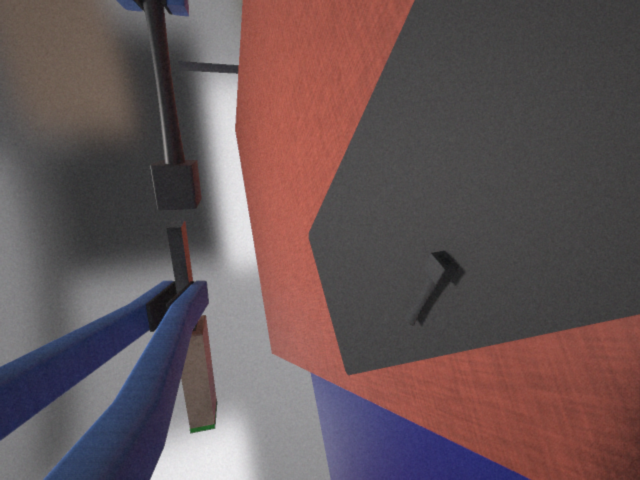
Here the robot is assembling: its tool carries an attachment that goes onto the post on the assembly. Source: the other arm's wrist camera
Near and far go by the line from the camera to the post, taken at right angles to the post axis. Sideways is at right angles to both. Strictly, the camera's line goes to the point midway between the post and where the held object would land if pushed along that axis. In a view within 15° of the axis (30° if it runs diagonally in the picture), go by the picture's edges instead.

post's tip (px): (176, 223)
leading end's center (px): (181, 204)
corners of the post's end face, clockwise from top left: (171, 220), (185, 220), (181, 227), (166, 227)
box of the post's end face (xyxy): [166, 220, 185, 227]
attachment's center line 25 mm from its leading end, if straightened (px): (173, 146)
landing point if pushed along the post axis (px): (183, 221)
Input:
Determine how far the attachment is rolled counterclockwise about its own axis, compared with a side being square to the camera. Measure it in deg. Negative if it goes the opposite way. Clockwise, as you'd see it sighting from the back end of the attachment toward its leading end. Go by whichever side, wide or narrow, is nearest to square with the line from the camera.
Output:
-11
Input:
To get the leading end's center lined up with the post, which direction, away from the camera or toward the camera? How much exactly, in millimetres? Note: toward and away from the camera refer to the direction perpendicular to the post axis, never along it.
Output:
2.3 mm toward
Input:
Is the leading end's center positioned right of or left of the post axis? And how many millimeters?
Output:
3.2 mm right
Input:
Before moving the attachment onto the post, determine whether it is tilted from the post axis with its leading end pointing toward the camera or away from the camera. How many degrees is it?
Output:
0°
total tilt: 0°
